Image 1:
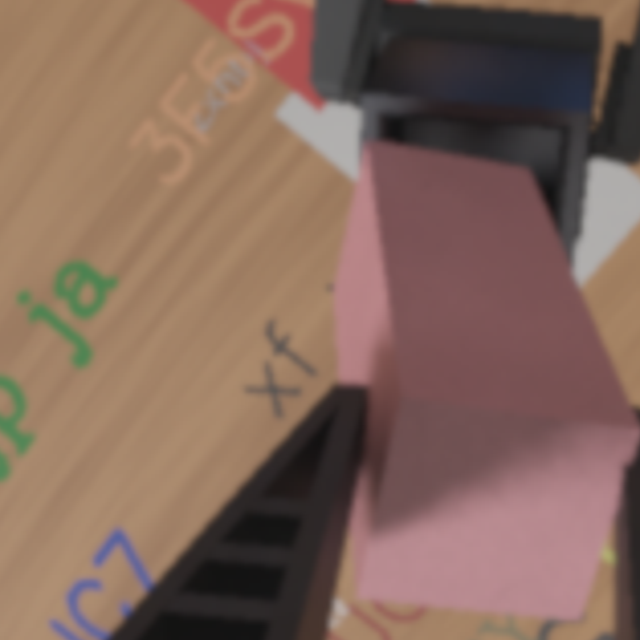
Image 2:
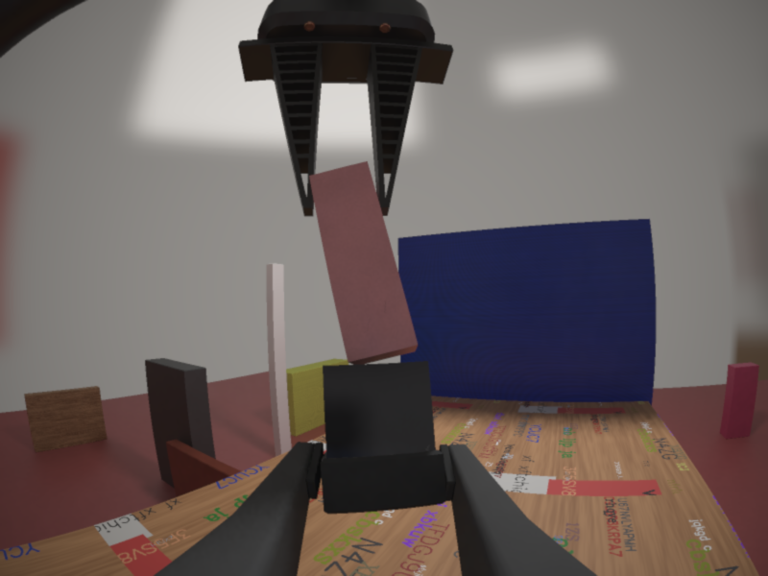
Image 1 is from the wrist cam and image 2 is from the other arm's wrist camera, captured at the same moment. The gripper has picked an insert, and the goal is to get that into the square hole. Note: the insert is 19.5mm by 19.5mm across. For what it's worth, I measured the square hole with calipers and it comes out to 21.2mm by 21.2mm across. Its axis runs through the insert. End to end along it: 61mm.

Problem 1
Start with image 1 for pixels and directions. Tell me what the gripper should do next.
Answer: Tilt the insert's back end 10.1 degrees to the left and 4.6 degrees further from the camera, pivoting on its tip. Roll it 10.0 degrees anticlockwise, as seen from its back end. Move the insert 3.9 mm to the right and 2.1 mm nearer to the camera. Then push it straight in.

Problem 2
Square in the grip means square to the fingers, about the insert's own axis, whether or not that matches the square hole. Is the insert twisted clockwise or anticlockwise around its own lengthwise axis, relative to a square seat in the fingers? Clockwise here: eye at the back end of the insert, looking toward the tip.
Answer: clockwise

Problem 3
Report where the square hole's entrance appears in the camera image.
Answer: (468, 206)

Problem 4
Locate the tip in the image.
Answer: (429, 229)

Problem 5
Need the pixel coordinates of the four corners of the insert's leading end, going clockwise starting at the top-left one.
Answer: (366, 139), (528, 168), (489, 314), (333, 290)

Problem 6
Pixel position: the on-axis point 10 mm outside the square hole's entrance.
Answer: (461, 241)

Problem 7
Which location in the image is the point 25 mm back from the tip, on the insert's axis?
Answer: (450, 322)

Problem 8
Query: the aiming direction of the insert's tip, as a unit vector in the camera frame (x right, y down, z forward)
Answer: [-0.23, -0.52, 0.82]

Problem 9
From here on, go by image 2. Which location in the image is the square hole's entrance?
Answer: (371, 370)

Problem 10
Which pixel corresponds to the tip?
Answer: (384, 356)

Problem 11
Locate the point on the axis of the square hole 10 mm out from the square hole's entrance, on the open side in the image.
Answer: (369, 337)

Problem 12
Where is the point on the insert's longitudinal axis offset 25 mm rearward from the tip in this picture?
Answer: (365, 278)

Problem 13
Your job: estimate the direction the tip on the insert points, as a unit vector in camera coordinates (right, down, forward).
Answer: [0.24, 0.93, -0.27]

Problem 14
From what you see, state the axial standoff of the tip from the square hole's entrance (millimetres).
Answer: 4.3

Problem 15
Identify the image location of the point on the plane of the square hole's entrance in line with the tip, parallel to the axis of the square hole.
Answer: (385, 370)

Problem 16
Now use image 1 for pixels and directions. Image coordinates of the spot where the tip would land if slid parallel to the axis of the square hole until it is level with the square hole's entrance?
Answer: (433, 214)
